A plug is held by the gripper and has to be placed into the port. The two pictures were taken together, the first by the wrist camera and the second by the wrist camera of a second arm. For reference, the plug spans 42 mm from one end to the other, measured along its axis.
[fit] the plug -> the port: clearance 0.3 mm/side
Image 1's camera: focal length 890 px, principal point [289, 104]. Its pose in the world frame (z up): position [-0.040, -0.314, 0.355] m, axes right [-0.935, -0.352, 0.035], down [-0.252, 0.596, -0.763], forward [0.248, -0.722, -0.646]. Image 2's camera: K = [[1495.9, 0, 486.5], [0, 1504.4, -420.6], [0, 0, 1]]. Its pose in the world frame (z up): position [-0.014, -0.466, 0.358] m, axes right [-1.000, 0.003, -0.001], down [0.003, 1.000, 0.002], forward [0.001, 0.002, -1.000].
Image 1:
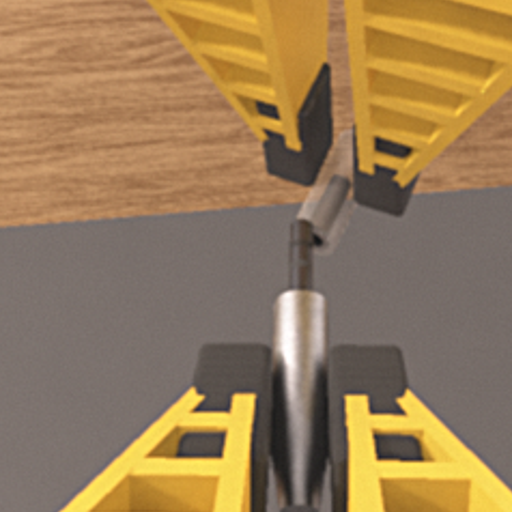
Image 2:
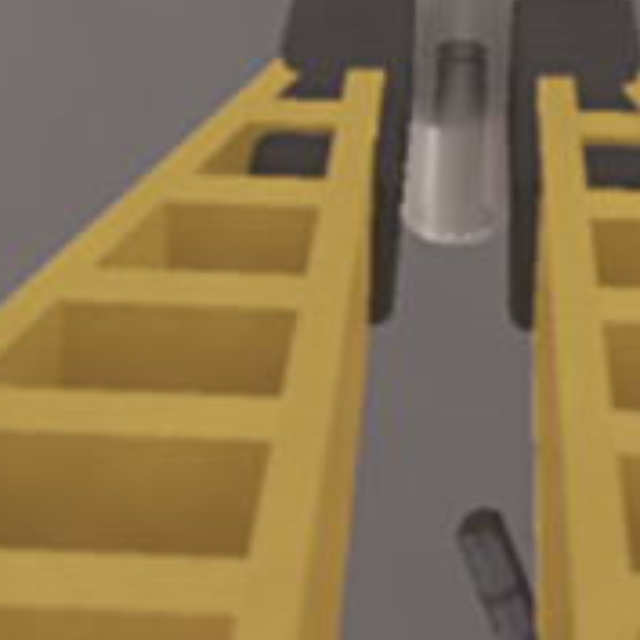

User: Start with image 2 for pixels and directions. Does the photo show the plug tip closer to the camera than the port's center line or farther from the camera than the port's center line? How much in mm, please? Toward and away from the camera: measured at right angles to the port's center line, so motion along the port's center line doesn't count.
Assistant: 19.8 mm closer

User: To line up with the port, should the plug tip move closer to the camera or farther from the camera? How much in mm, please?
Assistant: 19.8 mm farther

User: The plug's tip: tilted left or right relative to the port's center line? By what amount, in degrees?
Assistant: 22° left

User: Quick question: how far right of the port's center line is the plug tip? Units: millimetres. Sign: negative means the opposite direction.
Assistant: 2.6
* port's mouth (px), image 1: [313, 239]
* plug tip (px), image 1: [301, 223]
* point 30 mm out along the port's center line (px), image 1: [240, 386]
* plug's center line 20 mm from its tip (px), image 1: [300, 343]
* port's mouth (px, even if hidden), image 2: [455, 215]
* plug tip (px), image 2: [477, 521]
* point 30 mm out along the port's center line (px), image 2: [442, 556]
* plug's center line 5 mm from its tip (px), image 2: [501, 583]
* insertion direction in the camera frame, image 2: [0.04, -0.99, -0.11]
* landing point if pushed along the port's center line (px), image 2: [483, 369]
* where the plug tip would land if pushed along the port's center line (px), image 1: [328, 170]

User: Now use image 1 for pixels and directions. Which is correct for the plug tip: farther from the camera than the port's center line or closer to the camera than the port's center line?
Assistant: closer

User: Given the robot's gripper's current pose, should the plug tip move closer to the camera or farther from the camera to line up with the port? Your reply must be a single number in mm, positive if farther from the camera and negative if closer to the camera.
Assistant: 19.8
